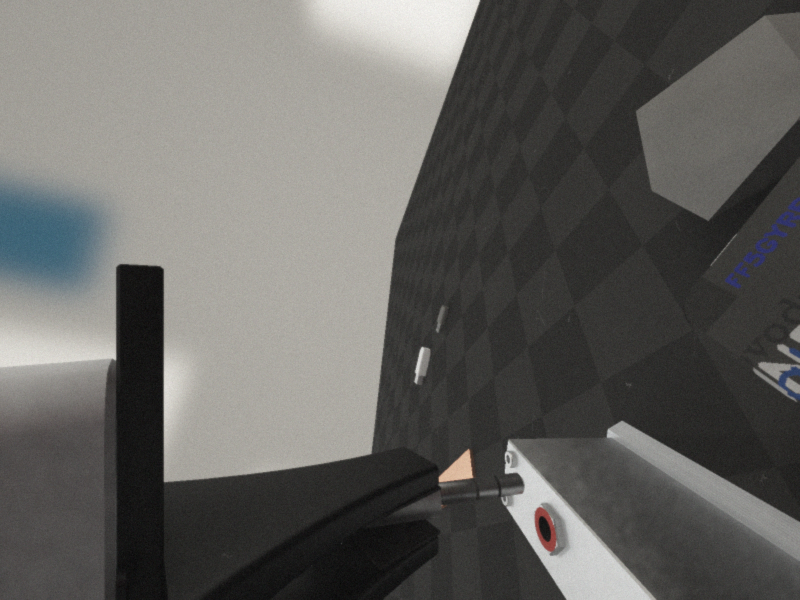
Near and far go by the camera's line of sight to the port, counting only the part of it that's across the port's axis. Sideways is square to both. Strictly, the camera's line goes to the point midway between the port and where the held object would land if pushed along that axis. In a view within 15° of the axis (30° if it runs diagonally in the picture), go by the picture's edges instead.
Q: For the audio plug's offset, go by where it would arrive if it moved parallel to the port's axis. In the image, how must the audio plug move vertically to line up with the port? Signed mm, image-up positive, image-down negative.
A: -13.0 mm
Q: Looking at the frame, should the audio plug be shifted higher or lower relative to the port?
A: Lower
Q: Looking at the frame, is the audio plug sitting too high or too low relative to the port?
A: Too high
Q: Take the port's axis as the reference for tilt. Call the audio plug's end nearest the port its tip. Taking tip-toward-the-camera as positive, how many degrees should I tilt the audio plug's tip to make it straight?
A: 2.4 degrees
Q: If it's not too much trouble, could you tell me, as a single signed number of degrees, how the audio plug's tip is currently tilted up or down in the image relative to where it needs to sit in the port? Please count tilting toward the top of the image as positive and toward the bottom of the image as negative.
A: +4.6°
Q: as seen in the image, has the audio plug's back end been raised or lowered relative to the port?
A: it's been lowered.
